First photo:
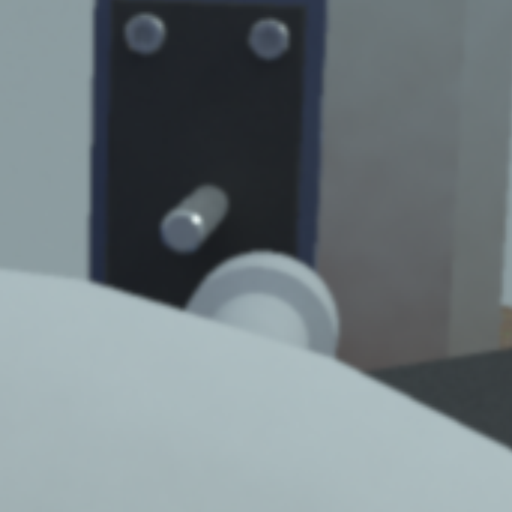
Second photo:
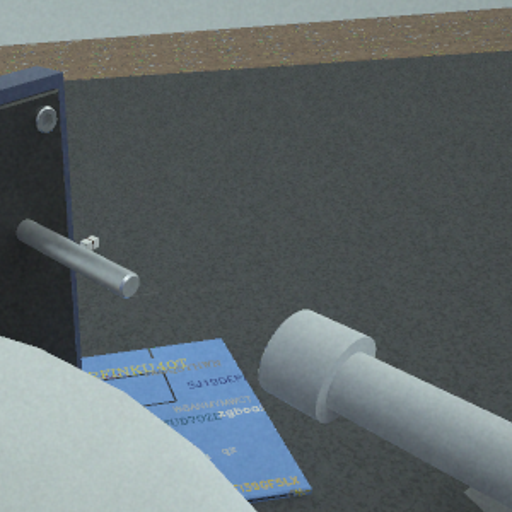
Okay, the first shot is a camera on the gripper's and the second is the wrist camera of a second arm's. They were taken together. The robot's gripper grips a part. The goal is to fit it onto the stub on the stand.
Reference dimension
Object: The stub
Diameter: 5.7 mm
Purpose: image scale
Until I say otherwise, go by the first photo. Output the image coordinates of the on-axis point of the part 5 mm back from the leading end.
[260, 334]

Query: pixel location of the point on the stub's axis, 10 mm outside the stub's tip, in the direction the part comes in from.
[173, 241]

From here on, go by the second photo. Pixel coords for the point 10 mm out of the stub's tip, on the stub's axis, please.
[165, 305]

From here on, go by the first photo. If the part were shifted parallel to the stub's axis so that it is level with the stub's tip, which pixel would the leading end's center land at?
[277, 290]

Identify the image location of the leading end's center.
[263, 326]

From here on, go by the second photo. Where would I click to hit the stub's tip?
[131, 286]

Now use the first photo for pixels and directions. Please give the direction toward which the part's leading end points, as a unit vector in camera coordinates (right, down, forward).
[0.03, -0.15, 0.99]

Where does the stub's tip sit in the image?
[182, 232]

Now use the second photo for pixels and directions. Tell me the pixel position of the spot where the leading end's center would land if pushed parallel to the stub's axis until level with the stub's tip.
[174, 292]

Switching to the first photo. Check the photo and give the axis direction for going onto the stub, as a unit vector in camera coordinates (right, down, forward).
[0.03, -0.15, 0.99]

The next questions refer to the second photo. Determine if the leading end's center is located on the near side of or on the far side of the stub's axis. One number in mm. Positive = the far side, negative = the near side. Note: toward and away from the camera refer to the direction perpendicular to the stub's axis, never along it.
14.6

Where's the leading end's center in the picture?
[287, 350]

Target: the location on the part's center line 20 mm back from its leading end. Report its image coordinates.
[387, 401]
